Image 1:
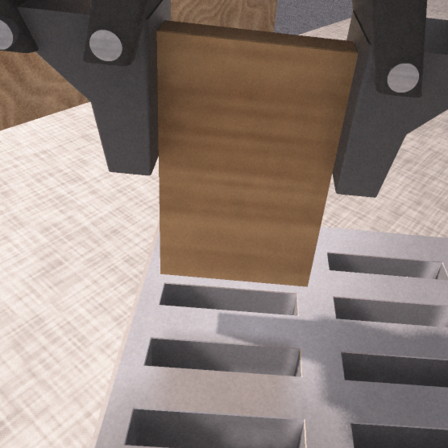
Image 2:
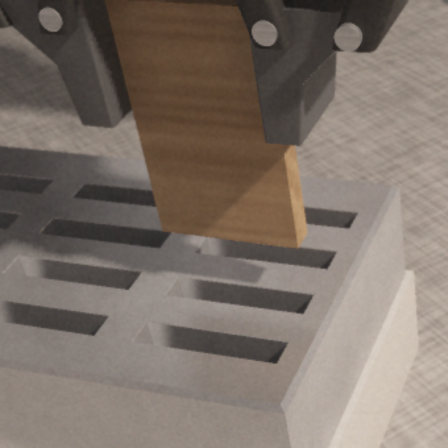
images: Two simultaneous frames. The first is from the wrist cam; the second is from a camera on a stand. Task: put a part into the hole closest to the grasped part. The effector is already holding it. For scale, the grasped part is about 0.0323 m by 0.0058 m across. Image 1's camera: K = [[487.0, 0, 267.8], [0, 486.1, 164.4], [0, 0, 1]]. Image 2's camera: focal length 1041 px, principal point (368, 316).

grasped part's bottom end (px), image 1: (235, 271)

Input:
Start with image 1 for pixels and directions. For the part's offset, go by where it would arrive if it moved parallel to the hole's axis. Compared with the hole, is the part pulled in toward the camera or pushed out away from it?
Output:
Pulled in

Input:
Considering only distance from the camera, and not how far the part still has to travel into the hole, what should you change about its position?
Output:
Move it farther from the camera
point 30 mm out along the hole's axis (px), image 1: (239, 202)

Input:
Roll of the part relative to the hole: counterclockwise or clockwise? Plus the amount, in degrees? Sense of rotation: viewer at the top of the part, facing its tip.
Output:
0°
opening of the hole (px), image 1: (230, 298)
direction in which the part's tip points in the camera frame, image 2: [0.08, 0.77, 0.64]
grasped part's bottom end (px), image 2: (234, 232)
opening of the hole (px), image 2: (238, 294)
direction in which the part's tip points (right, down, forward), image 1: [-0.11, 0.84, 0.54]

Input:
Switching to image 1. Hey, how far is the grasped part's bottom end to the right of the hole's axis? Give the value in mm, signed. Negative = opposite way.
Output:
+1

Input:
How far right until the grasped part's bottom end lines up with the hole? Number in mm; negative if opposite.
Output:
-1
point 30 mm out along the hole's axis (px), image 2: (216, 181)
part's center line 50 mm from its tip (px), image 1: (256, 59)
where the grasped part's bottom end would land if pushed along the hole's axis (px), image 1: (231, 313)
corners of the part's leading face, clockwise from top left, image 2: (174, 217), (307, 233), (298, 249), (162, 232)
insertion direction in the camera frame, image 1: [-0.11, 0.84, 0.54]
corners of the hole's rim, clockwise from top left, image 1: (164, 283), (296, 293), (298, 315), (159, 304)
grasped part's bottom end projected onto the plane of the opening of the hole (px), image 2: (244, 282)

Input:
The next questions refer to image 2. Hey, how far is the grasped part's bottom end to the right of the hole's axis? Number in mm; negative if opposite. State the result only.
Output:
+2

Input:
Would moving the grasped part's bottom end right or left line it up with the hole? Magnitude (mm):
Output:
left, 2 mm
